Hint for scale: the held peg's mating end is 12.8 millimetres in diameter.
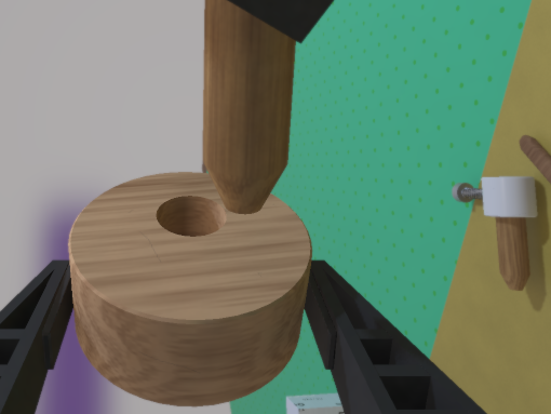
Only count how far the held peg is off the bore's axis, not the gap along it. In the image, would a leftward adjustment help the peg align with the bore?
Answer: Yes

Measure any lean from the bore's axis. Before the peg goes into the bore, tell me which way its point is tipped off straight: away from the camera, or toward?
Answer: Toward

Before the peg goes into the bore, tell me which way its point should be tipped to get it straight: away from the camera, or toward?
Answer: Away

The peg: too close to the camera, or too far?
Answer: Too close

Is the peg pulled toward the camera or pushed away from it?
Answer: pulled

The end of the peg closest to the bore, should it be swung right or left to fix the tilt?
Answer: It should be swung left.

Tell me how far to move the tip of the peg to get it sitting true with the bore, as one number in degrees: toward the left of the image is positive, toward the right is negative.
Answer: 2°
